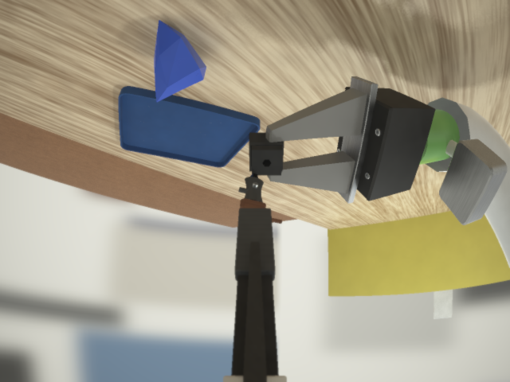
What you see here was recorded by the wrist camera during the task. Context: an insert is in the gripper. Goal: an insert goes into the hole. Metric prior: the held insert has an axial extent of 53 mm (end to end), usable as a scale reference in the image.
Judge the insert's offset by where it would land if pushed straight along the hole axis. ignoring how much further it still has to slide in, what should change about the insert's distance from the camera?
make it closer
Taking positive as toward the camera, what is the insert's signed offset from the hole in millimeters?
-8.6 mm
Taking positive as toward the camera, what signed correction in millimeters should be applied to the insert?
+8.6 mm
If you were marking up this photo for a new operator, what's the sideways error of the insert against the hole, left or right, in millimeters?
Left, 7.7 mm
